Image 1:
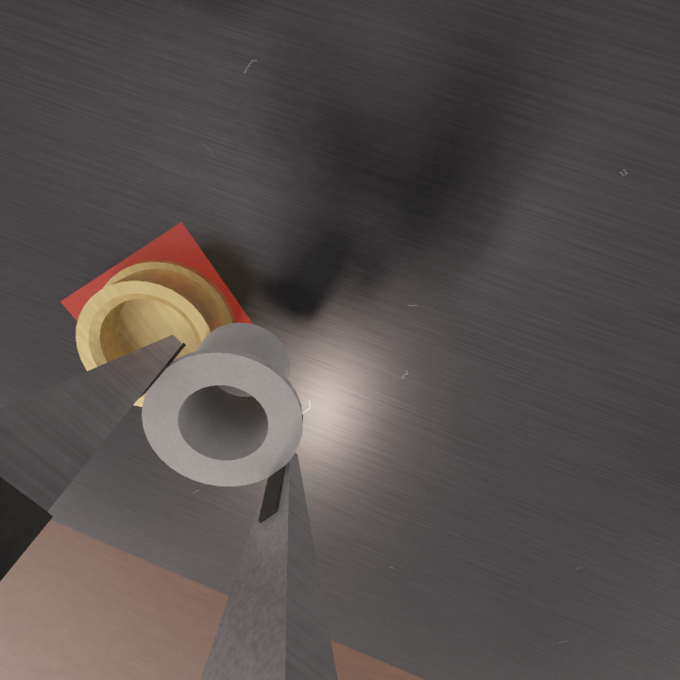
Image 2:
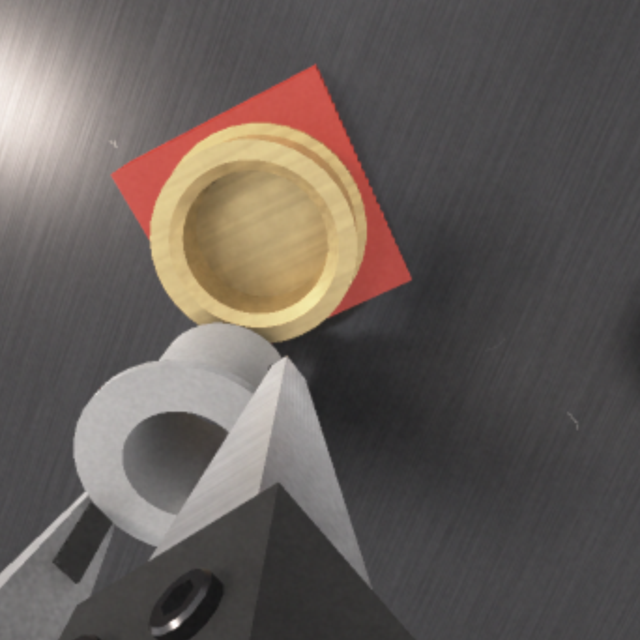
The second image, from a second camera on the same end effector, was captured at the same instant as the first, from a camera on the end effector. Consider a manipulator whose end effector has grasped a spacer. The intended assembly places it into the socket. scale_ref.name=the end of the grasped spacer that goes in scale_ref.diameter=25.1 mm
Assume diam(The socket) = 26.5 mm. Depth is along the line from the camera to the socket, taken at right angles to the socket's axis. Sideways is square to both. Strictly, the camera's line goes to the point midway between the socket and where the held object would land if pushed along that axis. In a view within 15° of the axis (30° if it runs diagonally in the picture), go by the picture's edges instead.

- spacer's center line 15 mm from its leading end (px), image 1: (233, 394)
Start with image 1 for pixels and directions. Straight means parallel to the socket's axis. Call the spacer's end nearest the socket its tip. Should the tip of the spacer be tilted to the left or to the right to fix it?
The tip should be tilted to the right.
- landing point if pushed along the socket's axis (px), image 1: (245, 362)
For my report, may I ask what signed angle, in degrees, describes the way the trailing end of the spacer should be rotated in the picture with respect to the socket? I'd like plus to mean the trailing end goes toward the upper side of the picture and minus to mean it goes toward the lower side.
+2°
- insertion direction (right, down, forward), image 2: [0.00, -0.36, 0.93]
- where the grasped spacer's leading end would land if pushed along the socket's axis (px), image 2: (227, 378)
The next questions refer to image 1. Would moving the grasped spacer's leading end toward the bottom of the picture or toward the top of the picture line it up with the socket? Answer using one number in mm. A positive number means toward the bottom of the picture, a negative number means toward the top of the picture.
-4
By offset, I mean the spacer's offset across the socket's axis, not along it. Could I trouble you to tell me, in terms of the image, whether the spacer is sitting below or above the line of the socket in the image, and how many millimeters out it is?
Below, 4 mm
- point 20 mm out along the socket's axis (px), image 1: (111, 381)
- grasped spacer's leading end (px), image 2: (225, 384)
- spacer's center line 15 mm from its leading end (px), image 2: (205, 424)
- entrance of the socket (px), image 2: (254, 247)
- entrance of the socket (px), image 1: (146, 348)
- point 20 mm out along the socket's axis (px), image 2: (235, 277)
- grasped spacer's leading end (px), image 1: (243, 366)
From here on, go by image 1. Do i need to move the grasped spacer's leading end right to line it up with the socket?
no
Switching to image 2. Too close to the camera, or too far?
Too far.
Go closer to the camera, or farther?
Closer.
